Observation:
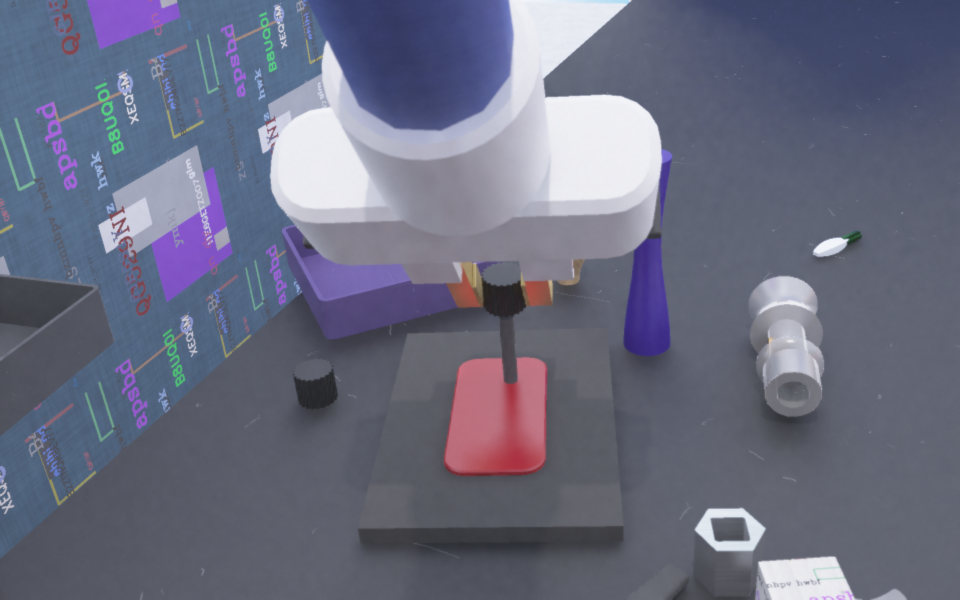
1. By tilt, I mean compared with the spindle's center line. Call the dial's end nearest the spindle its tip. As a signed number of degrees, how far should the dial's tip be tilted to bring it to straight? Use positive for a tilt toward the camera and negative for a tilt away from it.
+5.2°
